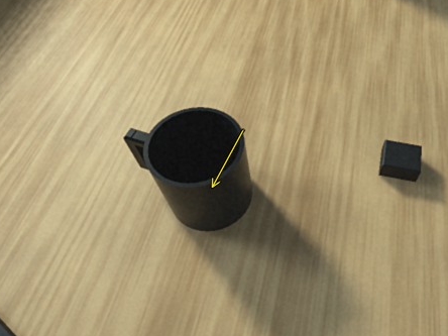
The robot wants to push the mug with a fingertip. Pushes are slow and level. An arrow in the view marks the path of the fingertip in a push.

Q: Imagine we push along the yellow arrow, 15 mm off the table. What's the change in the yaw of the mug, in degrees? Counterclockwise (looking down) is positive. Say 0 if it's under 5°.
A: -11
